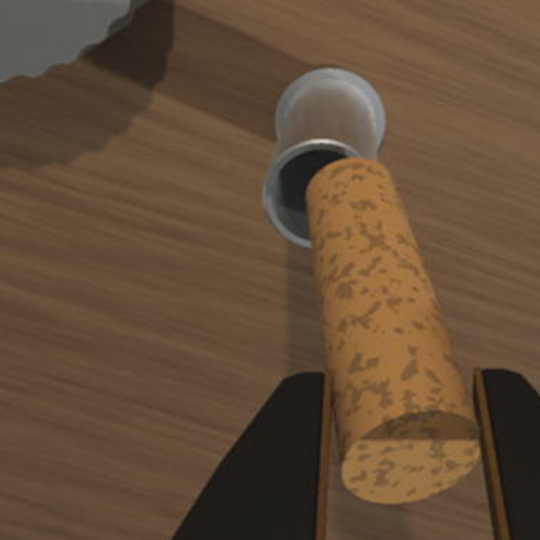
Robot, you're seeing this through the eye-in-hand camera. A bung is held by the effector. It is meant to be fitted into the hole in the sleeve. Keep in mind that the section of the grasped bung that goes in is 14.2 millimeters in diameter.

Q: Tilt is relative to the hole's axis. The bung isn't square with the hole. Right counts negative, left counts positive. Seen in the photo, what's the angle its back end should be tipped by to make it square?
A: 11°
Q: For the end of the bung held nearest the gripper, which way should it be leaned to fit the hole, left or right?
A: left
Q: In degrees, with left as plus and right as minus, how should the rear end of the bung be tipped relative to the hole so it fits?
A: +11°
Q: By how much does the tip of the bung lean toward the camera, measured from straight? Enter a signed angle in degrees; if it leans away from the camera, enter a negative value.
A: 21°
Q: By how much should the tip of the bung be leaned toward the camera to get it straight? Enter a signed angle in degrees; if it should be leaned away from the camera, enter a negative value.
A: -21°
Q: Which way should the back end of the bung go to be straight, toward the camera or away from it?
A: Toward the camera, by 21°.
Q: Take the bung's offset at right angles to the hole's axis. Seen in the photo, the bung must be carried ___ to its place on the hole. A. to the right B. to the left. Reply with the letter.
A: B
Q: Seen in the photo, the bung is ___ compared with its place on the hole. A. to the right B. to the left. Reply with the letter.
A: A
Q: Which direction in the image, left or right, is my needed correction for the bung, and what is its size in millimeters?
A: Left, 4 mm
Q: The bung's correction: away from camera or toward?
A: Away from the camera.
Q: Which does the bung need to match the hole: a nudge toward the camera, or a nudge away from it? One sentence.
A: It needs a nudge away from the camera.
